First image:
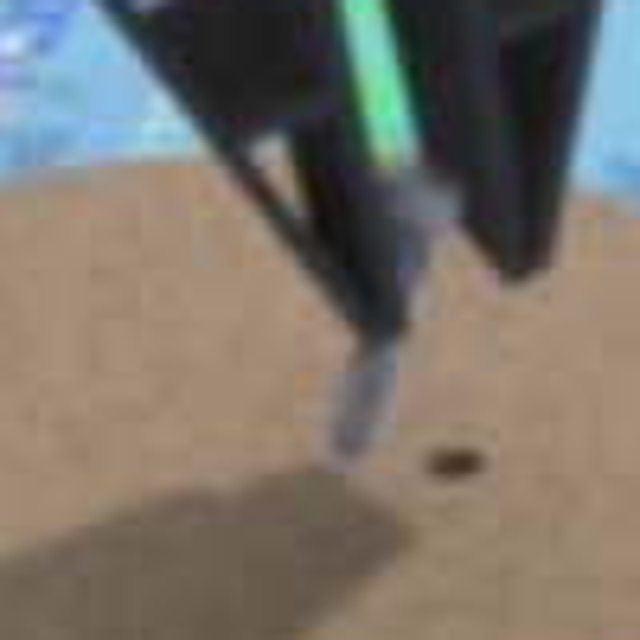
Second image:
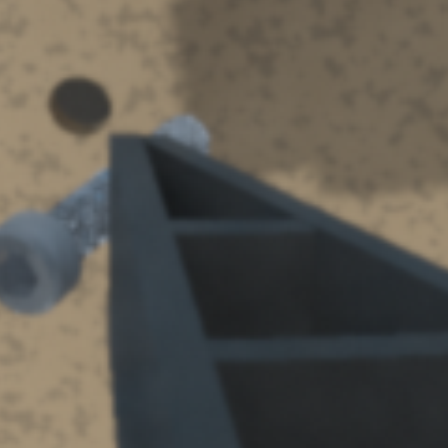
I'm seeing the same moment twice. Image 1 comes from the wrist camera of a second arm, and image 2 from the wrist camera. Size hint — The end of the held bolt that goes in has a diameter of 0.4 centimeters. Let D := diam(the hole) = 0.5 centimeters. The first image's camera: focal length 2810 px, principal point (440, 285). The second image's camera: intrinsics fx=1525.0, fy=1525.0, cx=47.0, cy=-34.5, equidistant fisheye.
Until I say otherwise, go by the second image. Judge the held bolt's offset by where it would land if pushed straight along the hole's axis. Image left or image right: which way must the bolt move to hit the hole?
Image left

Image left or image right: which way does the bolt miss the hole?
Image right

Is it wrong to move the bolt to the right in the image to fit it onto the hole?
Yes

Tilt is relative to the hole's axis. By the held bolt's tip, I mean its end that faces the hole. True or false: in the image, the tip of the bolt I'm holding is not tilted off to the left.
True

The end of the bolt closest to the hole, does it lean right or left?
It leans right.

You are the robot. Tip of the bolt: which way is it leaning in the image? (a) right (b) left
a
